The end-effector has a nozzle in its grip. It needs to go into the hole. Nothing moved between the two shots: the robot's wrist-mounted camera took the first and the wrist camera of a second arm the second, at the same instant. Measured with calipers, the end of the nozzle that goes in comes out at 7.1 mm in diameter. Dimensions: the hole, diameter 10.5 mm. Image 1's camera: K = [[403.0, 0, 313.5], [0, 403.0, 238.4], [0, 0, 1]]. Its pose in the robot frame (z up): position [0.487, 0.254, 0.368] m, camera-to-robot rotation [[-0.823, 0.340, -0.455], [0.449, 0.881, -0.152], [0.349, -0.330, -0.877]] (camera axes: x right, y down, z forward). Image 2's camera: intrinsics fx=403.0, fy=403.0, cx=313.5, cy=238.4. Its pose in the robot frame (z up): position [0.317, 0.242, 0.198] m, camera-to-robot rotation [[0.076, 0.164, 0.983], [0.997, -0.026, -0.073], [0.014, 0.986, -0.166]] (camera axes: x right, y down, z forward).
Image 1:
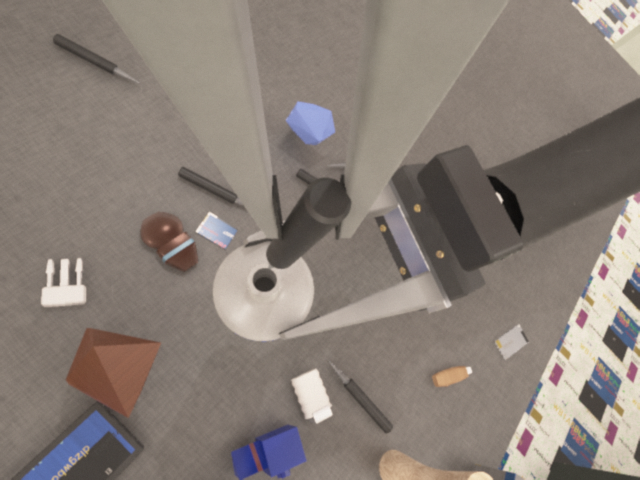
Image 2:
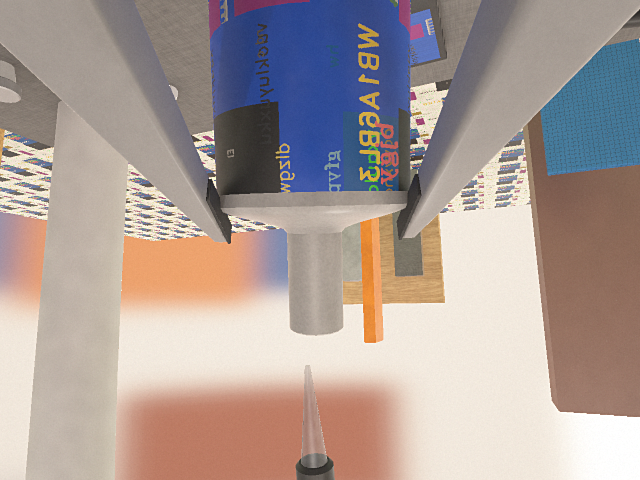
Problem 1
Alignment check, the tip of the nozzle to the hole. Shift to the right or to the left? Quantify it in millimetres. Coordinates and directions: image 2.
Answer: Right, 3 mm
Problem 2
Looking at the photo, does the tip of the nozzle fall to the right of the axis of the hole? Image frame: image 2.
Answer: No
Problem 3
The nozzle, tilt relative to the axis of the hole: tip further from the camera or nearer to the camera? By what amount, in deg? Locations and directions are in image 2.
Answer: Further, 7°
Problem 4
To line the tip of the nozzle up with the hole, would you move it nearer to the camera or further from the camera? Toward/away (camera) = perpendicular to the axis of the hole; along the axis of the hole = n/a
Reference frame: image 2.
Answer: Further
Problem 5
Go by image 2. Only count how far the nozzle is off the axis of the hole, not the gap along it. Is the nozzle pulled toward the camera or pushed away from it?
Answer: pulled
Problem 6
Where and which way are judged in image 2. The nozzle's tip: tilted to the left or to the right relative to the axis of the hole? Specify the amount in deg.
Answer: Left, 3°
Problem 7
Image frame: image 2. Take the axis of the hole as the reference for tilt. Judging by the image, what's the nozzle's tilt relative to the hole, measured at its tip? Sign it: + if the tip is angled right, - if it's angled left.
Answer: -3°
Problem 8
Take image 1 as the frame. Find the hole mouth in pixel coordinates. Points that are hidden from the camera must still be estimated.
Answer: (264, 279)
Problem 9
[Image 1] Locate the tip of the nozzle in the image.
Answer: (269, 267)
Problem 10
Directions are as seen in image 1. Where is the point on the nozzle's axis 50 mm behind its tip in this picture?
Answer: (294, 238)
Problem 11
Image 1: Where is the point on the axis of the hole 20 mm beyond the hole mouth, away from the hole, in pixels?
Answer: (265, 272)
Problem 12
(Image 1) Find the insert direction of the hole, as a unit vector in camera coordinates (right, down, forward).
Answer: [-0.12, 0.24, 0.96]
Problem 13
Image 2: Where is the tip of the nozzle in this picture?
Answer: (307, 365)
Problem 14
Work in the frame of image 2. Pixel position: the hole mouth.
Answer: (316, 327)
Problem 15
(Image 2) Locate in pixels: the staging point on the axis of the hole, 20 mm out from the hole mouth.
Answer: (318, 396)
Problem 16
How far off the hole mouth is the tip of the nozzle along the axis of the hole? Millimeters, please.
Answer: 10 mm
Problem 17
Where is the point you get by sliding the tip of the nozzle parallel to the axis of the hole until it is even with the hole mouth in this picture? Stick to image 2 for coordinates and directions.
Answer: (306, 331)
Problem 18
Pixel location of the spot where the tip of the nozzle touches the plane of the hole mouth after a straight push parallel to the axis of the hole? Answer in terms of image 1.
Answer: (269, 271)
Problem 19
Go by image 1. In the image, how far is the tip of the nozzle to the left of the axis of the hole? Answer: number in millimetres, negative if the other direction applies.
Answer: -2
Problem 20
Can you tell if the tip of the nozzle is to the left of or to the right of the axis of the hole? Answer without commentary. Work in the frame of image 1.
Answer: Right
